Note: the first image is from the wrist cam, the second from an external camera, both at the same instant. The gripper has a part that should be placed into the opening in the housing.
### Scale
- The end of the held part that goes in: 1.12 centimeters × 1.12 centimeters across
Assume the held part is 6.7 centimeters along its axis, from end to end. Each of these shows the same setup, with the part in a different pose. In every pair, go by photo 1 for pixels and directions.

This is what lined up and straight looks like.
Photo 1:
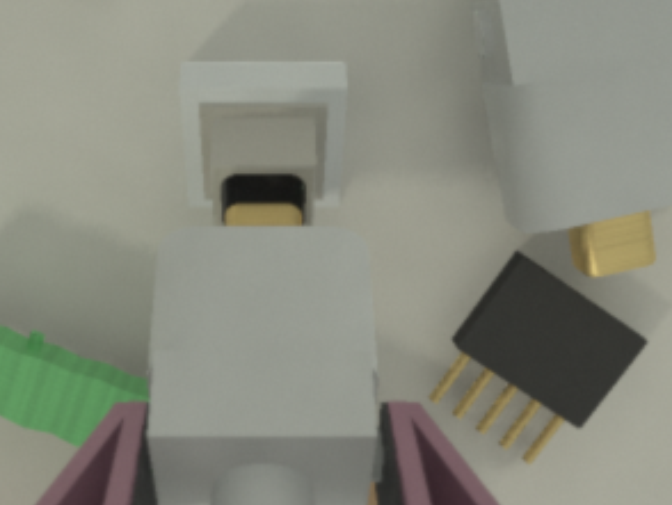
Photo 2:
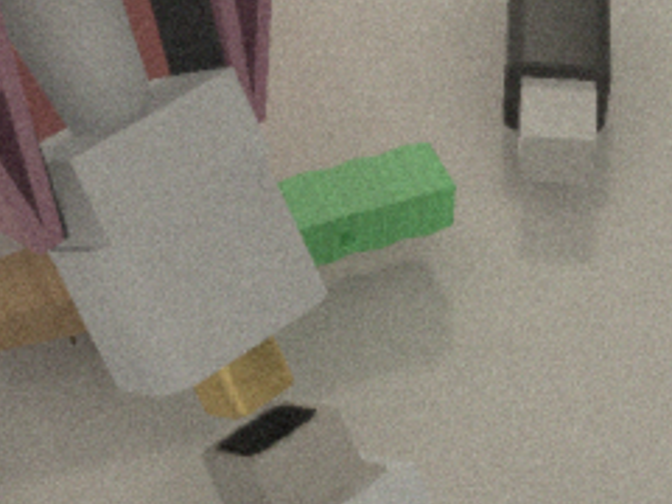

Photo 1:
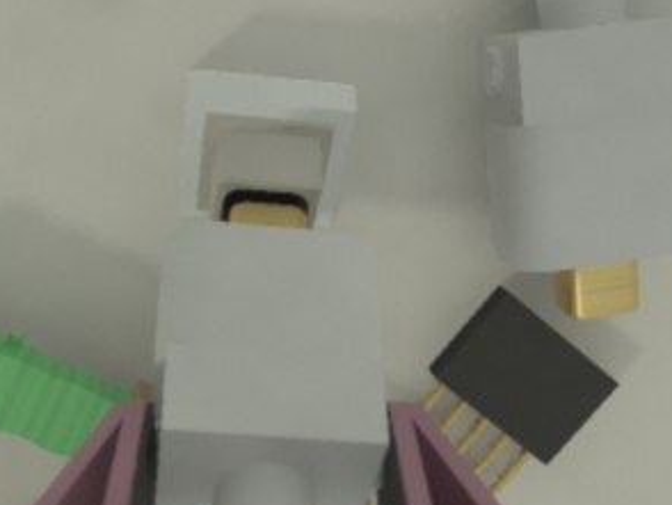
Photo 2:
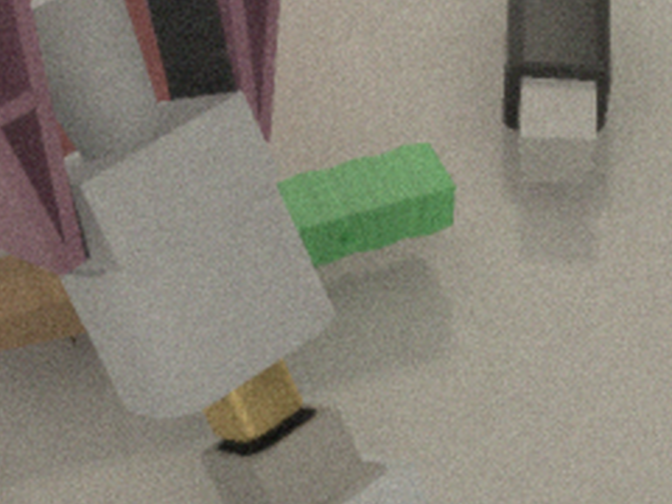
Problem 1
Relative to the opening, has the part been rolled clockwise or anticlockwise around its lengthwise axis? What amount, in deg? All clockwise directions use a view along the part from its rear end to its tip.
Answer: 0°

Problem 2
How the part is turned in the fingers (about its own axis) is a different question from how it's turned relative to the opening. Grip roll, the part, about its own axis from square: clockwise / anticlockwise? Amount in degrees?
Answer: Clockwise, 7°
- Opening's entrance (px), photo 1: (262, 221)
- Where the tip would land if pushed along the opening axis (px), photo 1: (265, 220)

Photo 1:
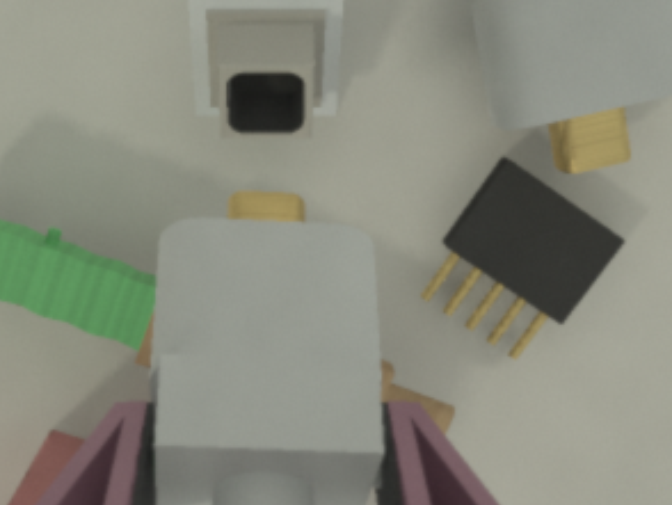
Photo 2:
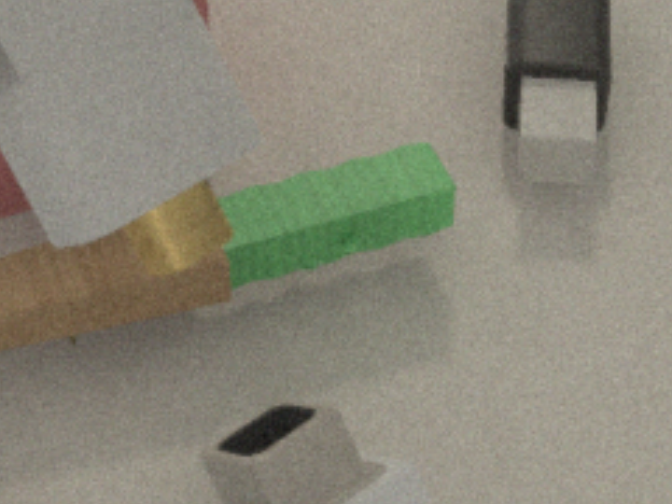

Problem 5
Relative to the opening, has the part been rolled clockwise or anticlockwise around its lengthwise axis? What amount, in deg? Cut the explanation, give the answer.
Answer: Clockwise, 4°

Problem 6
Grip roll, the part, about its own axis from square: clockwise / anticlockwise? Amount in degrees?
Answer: Clockwise, 4°
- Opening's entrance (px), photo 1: (265, 103)
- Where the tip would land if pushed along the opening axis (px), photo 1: (265, 90)
